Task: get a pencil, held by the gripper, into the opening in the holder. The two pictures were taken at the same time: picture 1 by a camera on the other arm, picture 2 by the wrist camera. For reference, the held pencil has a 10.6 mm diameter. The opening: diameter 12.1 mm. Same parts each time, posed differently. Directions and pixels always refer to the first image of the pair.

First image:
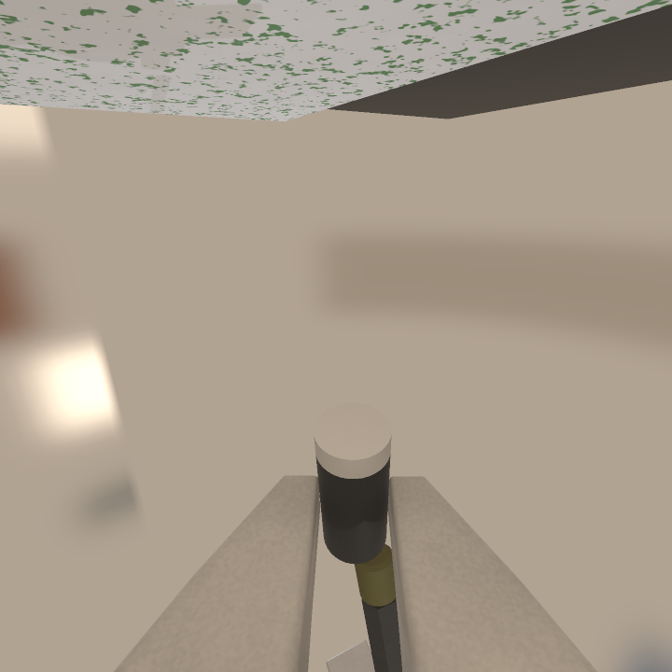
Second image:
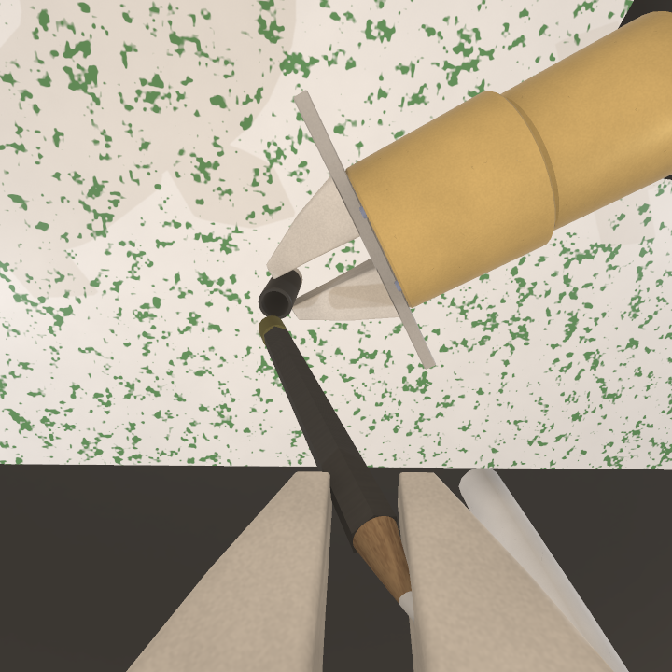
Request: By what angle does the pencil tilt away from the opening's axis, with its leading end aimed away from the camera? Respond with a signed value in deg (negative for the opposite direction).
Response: 20.7
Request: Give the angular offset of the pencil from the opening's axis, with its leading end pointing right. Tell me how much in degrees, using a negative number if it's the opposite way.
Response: -8.9
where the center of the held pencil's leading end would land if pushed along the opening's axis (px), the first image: (373, 524)
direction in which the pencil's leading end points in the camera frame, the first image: [-0.17, -0.97, -0.18]
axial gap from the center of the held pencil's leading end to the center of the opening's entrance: 12.5 mm

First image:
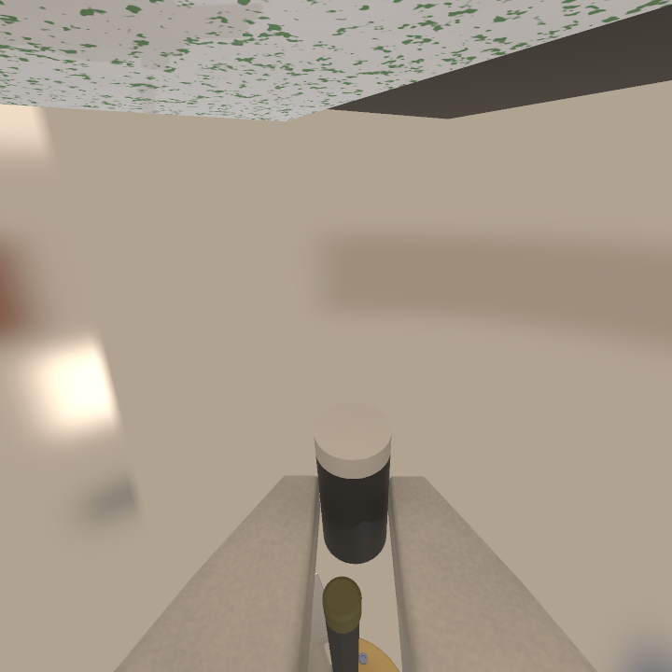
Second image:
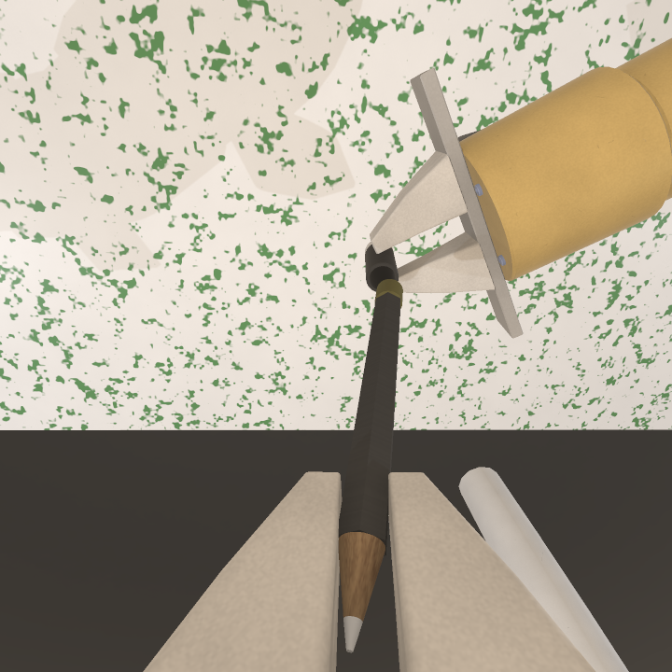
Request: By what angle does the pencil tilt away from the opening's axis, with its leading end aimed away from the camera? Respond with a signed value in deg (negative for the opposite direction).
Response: -7.2
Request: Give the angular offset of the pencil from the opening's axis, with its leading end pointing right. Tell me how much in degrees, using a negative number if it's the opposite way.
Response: 0.4
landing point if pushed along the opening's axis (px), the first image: (338, 547)
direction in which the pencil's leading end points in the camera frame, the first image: [-0.03, -0.77, -0.63]
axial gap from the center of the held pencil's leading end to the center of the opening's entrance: 23.2 mm

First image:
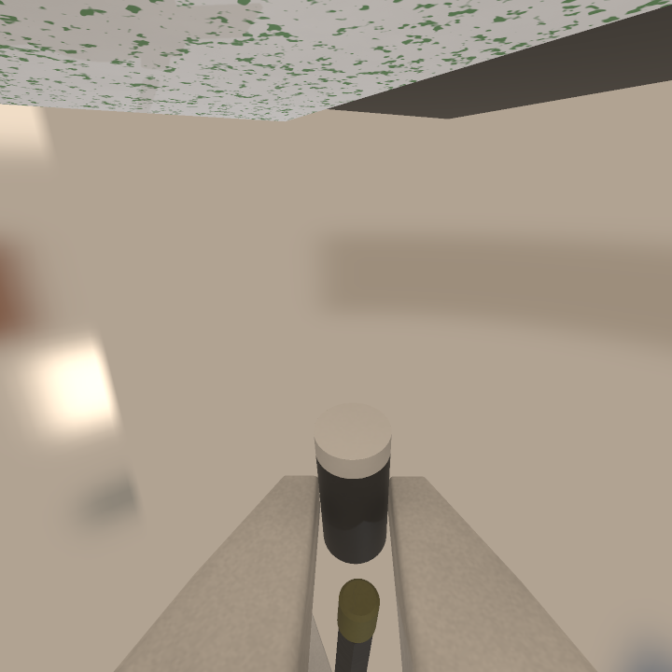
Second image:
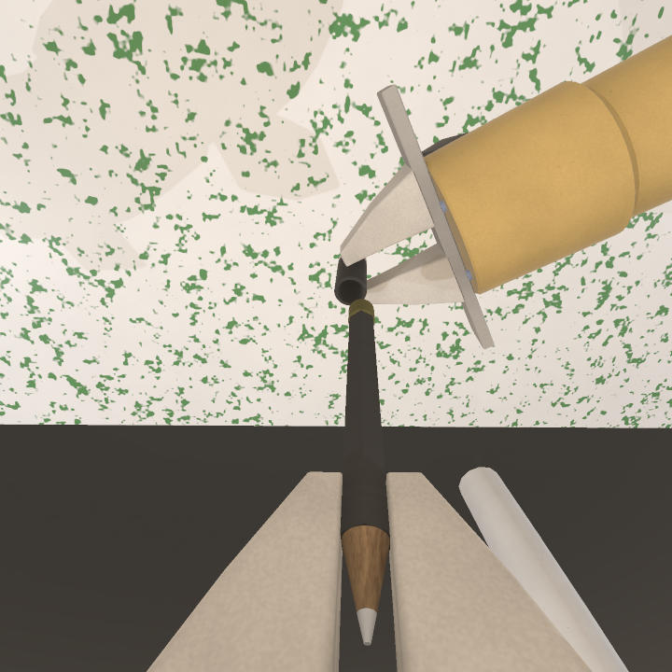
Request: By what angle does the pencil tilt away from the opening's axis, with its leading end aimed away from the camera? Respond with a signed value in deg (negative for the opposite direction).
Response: 3.2
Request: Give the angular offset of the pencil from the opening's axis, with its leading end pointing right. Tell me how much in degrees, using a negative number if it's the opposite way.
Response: 4.5
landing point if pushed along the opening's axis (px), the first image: (359, 555)
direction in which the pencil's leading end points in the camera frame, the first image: [0.04, -0.87, -0.48]
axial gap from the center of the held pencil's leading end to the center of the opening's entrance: 19.5 mm

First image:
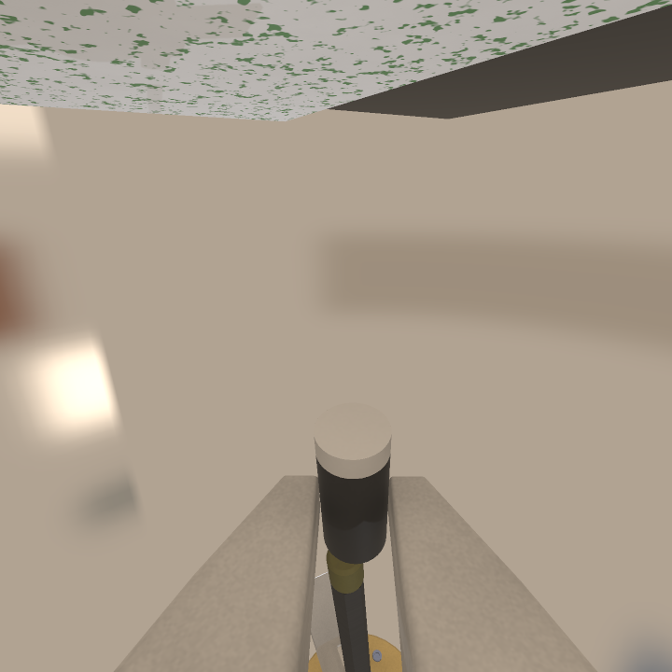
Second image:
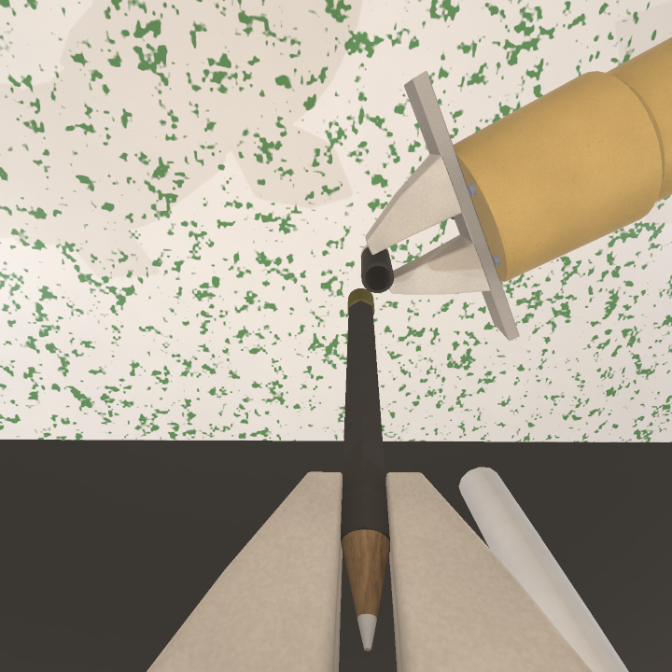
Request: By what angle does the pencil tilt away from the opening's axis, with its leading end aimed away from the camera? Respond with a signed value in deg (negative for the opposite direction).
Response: -0.8
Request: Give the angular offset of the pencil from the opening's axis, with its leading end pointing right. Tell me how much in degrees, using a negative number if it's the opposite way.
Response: -2.2
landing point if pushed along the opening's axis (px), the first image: (341, 505)
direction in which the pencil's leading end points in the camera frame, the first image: [-0.08, -0.84, -0.54]
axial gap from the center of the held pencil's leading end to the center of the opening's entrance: 22.9 mm
